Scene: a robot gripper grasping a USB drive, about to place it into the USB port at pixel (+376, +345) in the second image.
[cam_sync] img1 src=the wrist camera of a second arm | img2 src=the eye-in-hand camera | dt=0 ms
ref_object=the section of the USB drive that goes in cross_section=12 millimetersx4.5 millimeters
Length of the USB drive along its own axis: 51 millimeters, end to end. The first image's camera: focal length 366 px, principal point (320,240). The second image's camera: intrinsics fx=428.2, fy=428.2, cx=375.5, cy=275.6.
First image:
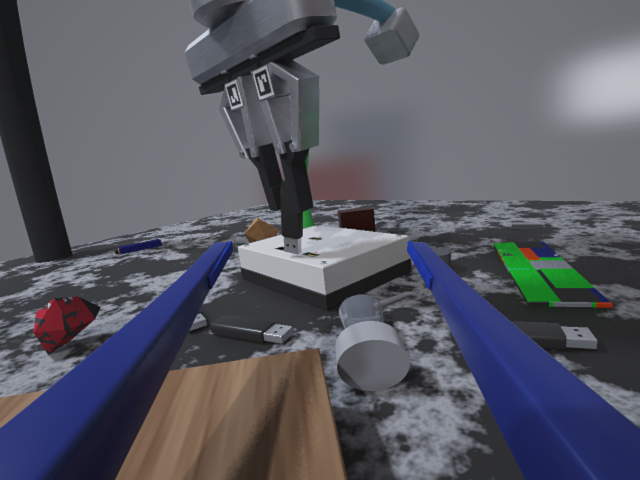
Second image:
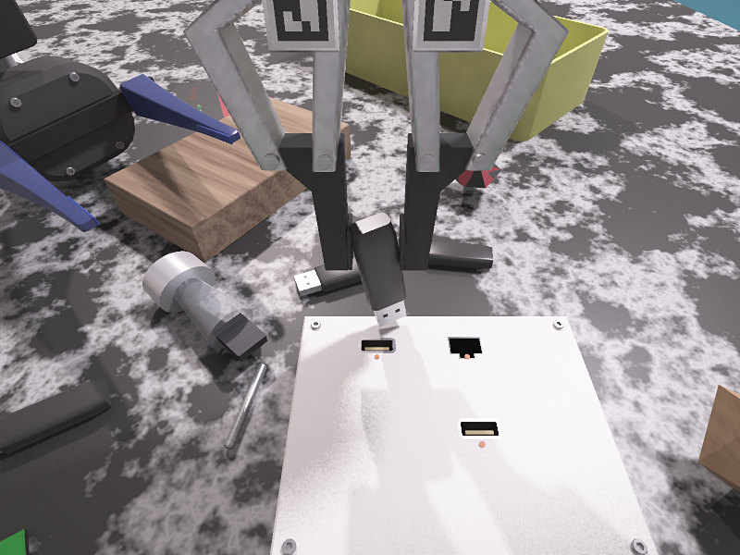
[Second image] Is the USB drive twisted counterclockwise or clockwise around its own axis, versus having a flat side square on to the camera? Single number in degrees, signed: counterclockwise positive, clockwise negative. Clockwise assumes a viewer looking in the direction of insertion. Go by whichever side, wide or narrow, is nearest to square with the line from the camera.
12.9
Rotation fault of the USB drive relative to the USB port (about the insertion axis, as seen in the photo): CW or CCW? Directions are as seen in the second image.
CCW
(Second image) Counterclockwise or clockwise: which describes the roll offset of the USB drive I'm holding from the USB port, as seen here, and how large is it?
Counterclockwise, 21.5°.
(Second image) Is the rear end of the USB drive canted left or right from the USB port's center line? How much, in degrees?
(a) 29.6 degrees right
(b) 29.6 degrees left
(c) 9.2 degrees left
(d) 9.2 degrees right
c
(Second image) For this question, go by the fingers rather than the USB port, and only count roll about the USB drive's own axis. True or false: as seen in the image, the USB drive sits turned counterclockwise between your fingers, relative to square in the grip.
True
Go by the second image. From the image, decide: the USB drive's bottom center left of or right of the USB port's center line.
right
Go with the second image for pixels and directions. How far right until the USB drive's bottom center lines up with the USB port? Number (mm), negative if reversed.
-5.5
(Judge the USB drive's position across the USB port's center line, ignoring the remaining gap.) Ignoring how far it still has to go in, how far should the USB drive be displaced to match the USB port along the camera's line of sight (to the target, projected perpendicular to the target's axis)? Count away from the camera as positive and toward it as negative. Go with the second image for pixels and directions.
-11.2 mm
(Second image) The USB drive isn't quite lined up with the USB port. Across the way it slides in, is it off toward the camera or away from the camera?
away
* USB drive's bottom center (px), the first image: (292,252)
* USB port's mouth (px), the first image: (310,254)
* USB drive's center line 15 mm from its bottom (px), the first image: (292,232)
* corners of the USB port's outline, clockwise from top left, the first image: (302,254), (307,252), (318,254), (313,256)
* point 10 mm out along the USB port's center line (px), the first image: (308,241)
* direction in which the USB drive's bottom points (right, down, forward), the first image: [-0.01, 0.94, 0.34]
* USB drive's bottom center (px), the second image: (391,317)
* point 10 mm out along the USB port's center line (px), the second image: (377,330)
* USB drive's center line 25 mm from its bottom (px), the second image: (382,276)
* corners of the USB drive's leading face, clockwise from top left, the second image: (375,319), (402,308), (406,316), (379,327)
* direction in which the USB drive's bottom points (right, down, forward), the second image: [0.16, 0.67, 0.72]
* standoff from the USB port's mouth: 3.7 mm
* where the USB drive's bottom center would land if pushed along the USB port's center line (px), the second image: (391,323)
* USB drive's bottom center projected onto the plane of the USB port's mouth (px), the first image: (293,257)
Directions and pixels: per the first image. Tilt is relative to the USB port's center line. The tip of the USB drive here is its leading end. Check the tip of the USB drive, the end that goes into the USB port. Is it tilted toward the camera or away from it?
Away from it
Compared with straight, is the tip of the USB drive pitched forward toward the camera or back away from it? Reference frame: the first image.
The tip is pitched back away from the camera.
